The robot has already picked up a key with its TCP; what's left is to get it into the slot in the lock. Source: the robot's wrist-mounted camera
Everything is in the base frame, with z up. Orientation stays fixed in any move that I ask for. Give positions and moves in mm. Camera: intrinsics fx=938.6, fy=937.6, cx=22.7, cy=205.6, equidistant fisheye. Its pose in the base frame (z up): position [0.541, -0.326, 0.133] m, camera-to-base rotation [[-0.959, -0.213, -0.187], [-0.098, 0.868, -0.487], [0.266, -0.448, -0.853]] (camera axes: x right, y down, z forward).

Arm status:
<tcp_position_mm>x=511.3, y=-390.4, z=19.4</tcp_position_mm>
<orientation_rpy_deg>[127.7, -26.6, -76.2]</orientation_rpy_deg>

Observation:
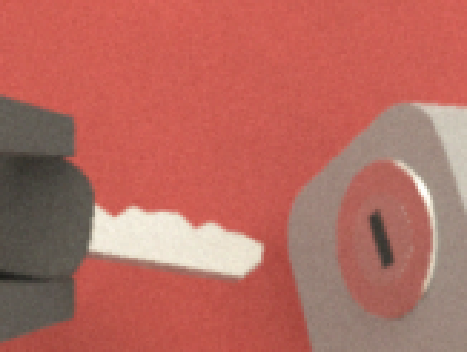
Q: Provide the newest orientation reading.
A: [127.7, -26.6, -76.2]
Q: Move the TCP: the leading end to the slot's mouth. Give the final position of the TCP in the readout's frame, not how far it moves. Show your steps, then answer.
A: Now at x=511.3, y=-390.4, z=19.4
Move by x=-21.5, y=-7.1, z=1.1
x: 511.3 - 21.5 = 489.8
y: -390.4 - 7.1 = -397.5
z: 19.4 + 1.1 = 20.5
Final answer: x=489.8, y=-397.5, z=20.5
